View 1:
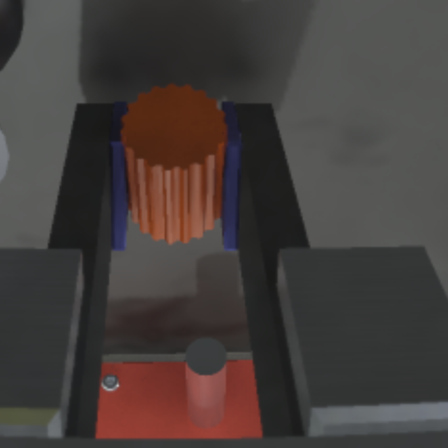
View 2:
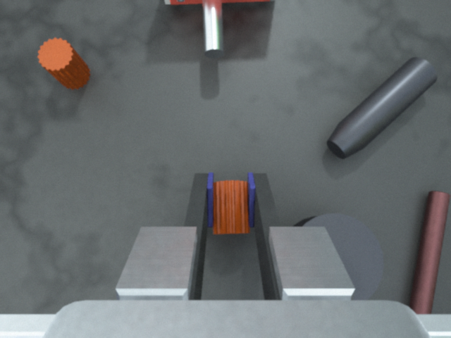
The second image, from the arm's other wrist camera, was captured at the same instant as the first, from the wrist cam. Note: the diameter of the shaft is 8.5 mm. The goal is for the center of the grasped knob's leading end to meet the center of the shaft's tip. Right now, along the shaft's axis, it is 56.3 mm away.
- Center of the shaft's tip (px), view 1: (206, 356)
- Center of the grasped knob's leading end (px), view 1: (175, 202)
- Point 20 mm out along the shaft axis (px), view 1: (206, 314)
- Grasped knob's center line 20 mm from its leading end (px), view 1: (173, 128)
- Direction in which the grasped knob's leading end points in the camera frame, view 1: [0.02, 0.60, 0.80]
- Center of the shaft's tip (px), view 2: (214, 53)
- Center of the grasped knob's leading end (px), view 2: (230, 183)
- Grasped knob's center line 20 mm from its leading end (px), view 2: (231, 232)
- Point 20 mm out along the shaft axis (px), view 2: (215, 97)
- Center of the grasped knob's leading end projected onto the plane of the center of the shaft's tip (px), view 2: (224, 55)
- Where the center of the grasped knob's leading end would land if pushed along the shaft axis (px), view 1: (183, 348)

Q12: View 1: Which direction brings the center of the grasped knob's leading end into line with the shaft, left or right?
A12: Right

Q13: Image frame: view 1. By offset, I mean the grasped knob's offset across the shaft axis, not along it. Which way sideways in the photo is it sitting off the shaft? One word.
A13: left

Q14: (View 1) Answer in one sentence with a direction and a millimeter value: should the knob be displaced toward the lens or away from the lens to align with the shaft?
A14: It should be displaced 2.0 mm toward the lens.

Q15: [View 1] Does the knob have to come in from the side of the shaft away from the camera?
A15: Yes
